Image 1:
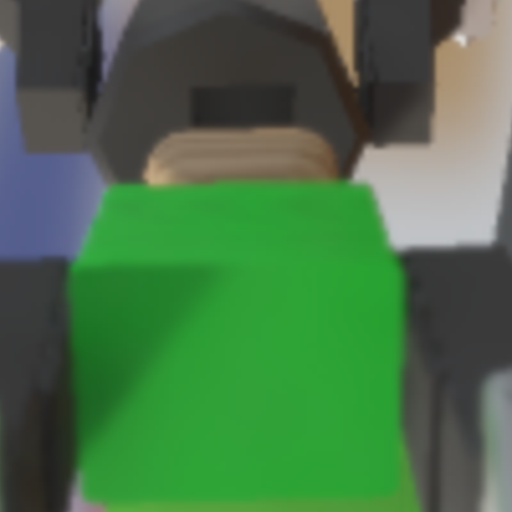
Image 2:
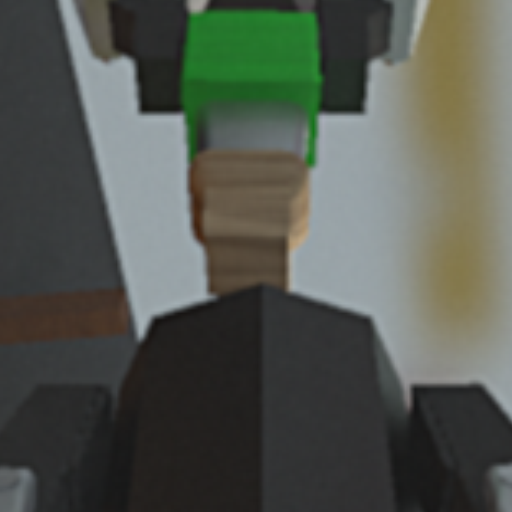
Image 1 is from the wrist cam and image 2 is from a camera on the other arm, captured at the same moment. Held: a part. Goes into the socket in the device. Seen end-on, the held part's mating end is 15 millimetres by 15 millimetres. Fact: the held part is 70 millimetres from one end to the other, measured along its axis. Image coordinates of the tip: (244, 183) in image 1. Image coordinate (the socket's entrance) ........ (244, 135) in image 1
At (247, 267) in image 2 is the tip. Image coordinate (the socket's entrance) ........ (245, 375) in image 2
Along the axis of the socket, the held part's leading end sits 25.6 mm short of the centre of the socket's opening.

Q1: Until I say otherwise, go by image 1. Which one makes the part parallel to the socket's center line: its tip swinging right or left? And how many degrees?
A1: 0 degrees
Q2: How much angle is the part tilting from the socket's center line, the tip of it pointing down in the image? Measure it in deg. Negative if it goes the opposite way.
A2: 2
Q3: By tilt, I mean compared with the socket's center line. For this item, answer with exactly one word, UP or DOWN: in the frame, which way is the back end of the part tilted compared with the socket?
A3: UP
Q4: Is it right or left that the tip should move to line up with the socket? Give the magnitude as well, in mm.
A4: 0.1 mm right
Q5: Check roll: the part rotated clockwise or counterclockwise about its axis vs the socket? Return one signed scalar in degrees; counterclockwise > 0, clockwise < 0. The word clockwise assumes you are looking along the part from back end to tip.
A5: 0
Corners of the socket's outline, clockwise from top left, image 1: (191, 86), (295, 84), (296, 183), (195, 186)
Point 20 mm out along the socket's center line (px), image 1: (245, 171)
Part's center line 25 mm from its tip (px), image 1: (242, 236)
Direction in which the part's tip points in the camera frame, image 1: [-0.03, -0.24, 0.97]
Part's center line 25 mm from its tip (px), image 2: (250, 178)
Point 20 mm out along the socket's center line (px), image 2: (246, 288)
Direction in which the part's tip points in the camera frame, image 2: [0.02, 0.75, -0.67]
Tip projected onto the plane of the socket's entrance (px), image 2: (246, 375)
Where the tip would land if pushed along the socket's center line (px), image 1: (244, 135)
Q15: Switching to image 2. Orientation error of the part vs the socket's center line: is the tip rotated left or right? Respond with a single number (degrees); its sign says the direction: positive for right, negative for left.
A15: 0
